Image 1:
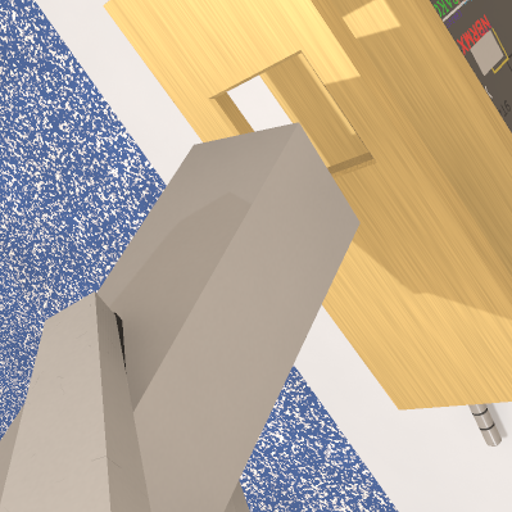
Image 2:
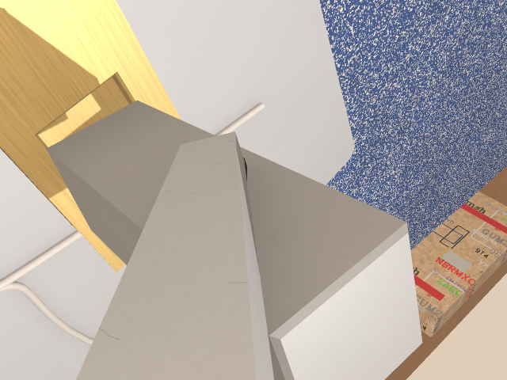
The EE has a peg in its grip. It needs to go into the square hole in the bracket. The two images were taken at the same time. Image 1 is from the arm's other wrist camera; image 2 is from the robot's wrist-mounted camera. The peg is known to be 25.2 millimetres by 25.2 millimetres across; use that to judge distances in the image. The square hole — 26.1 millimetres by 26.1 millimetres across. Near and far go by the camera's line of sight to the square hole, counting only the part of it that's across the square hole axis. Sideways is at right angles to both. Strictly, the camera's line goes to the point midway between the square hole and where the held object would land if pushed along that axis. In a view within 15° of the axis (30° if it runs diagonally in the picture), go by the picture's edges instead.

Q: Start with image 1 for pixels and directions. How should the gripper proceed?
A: Tilt the peg's back end 8° to the left and 3° nearer to the camera, pivoting on its tip. Turn it 11° anticlockwise, as seen from its back end. Shift the peg 5 mm to the left and 3 mm further from the camera. Then slide it straight in.
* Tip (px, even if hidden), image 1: (277, 180)
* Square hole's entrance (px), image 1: (289, 129)
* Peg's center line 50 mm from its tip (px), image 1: (162, 384)
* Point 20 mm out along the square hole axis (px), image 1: (242, 184)
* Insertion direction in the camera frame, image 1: [0.55, -0.62, 0.56]
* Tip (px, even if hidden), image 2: (112, 165)
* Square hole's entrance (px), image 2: (103, 138)
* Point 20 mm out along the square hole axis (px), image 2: (139, 166)
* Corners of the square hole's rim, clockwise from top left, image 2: (38, 135), (116, 75), (157, 141), (90, 197)
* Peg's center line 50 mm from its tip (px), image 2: (219, 240)
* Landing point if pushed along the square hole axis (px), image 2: (83, 141)
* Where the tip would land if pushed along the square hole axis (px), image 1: (314, 134)
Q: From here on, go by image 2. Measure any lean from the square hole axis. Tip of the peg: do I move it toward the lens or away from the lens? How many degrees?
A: Toward the lens, 8°
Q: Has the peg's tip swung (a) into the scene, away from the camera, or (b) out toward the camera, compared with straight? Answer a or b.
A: a
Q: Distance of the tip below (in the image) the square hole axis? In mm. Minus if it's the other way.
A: 4
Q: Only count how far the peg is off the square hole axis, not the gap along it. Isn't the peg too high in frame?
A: No
